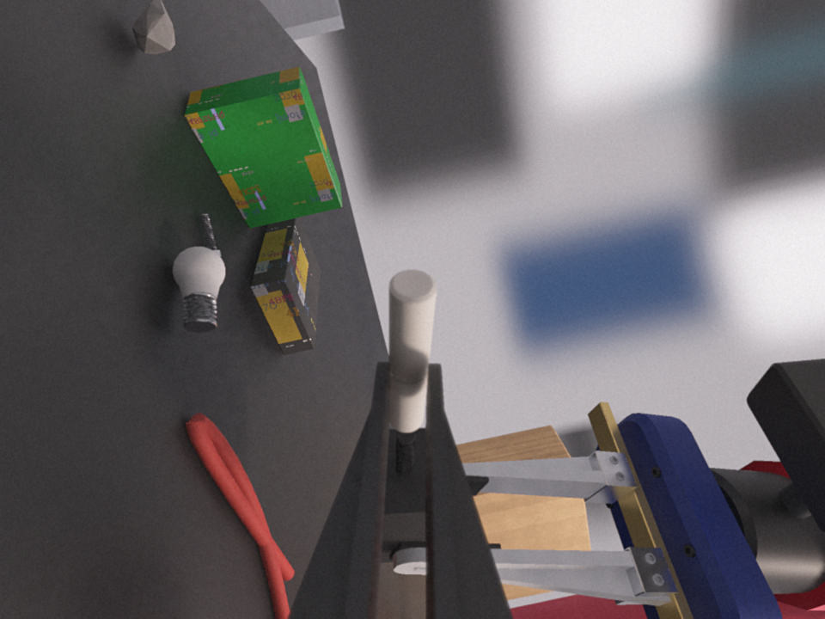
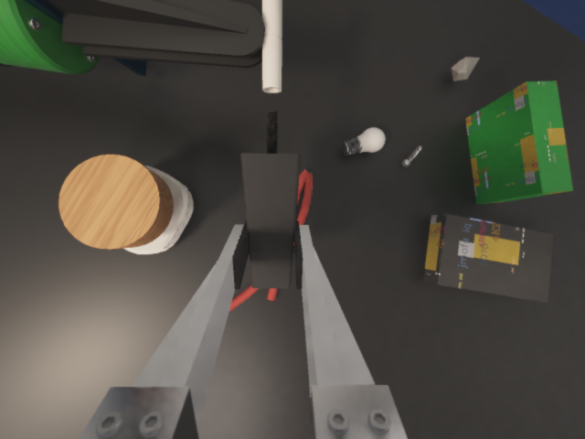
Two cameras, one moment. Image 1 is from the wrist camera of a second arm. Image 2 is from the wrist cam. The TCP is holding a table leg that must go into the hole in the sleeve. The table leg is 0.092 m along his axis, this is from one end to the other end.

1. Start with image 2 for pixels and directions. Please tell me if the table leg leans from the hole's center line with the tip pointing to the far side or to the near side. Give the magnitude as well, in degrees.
0°

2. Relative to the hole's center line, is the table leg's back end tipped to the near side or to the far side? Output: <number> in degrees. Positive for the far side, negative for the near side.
0
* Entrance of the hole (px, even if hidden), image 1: (406, 416)
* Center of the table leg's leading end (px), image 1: (405, 434)
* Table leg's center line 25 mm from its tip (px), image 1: (404, 470)
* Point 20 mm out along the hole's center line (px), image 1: (404, 449)
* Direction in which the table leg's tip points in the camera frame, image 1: [0.04, -0.68, -0.73]
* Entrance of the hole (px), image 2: (272, 90)
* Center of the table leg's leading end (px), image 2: (272, 111)
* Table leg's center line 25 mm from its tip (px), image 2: (272, 160)
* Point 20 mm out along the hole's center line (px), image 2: (272, 130)
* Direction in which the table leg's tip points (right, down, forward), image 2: [0.01, -0.99, -0.13]
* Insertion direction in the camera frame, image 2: [0.01, -0.99, -0.13]
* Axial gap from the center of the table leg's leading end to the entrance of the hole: 10.6 mm
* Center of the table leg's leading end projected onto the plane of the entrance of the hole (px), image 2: (272, 90)
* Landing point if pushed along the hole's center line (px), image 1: (406, 416)
